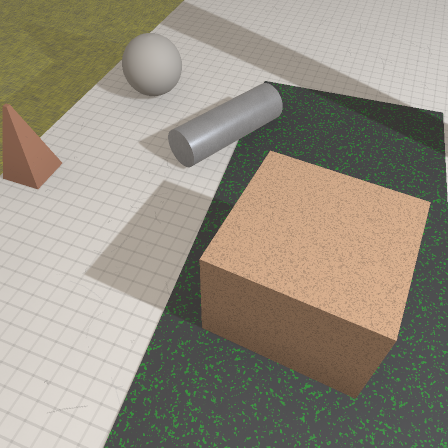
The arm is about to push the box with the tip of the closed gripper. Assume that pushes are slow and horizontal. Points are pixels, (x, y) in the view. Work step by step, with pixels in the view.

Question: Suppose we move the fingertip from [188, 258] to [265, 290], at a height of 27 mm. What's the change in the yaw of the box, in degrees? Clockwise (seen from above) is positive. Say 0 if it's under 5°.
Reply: Center of mass: [310, 268]
Looking along the push, its line passes 22 mm right of the center of mass.
Pushing on the right turns it counterclockwise.
Answer: -11
